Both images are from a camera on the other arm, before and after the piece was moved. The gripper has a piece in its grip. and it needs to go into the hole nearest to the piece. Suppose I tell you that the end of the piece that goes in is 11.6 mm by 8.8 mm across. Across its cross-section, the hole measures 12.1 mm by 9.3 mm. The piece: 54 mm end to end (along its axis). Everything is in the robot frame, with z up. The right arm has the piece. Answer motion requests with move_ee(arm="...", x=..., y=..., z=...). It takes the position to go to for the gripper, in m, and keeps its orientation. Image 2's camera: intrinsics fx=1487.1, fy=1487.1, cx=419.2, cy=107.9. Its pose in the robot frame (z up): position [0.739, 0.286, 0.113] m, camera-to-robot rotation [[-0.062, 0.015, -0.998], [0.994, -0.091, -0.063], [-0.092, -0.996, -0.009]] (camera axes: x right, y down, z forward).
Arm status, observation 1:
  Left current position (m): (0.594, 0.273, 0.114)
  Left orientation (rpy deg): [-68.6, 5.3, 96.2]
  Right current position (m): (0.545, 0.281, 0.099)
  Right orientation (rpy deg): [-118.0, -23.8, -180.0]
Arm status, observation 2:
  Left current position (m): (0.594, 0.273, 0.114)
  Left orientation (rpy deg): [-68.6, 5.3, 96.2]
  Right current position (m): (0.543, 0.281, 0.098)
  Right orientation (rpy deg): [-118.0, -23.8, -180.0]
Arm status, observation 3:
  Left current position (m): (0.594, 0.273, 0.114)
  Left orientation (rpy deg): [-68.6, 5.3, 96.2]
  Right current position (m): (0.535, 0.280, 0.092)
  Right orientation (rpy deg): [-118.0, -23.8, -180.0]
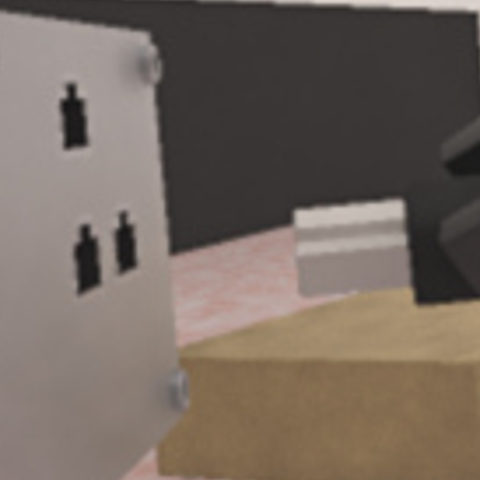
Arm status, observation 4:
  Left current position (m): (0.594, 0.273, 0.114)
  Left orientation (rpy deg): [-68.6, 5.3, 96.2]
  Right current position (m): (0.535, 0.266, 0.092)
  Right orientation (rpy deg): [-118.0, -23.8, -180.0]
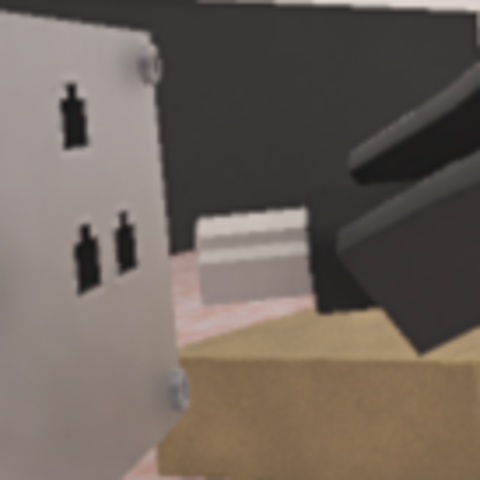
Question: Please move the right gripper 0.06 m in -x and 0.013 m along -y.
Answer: move_ee(arm="right", x=0.475, y=0.253, z=0.092)
